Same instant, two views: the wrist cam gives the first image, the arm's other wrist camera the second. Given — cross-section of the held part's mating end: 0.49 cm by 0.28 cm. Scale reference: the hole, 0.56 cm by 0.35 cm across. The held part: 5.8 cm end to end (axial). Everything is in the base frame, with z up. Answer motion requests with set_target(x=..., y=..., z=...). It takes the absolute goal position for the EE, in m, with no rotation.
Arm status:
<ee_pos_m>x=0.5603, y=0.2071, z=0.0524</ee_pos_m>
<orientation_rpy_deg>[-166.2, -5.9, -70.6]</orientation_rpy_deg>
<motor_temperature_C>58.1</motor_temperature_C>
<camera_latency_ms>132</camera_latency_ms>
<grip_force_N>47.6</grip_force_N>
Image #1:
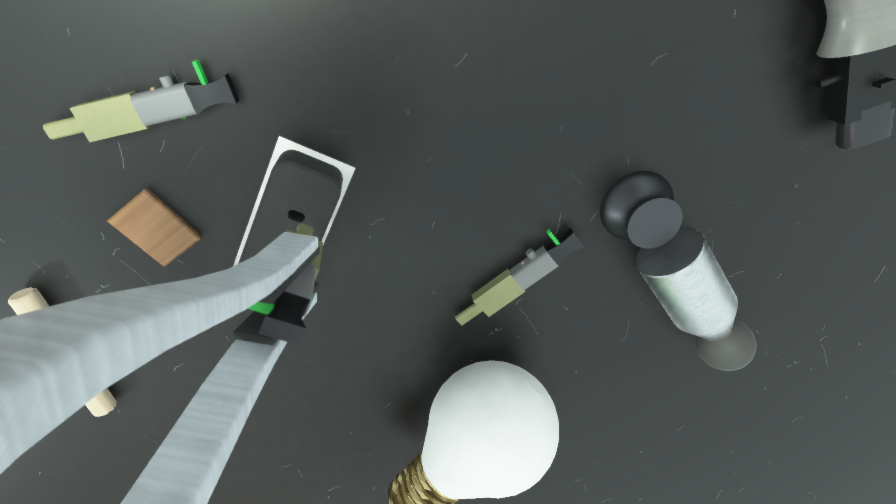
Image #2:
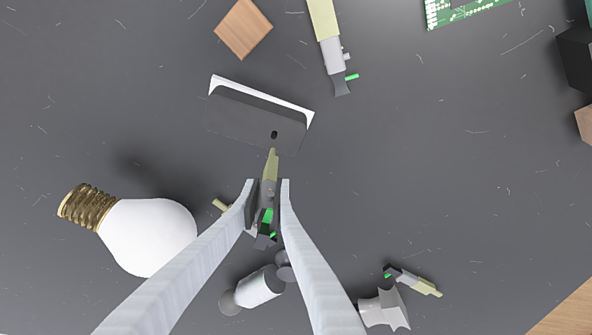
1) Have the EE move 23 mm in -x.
set_target(x=0.5373, y=0.2071, z=0.0524)
